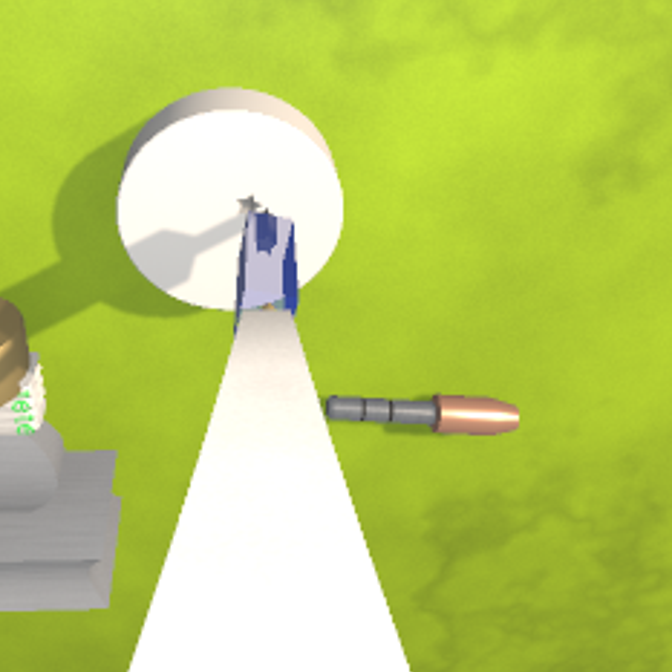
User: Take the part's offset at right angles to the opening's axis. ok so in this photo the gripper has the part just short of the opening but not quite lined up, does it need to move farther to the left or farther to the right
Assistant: farther to the left

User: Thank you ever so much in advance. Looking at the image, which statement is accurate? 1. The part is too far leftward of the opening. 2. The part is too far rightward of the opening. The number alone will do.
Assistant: 2

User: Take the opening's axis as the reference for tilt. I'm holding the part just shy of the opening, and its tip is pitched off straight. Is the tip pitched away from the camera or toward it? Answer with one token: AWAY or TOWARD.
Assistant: AWAY

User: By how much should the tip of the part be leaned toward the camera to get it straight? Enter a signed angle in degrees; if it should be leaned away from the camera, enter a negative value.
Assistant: 5.2°

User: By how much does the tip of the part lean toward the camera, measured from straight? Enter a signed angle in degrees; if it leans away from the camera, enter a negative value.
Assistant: -5.2°

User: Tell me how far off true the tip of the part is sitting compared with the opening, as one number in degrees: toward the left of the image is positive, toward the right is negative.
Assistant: -2.4°

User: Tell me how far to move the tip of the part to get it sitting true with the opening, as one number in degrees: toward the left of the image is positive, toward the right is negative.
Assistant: 2.4°
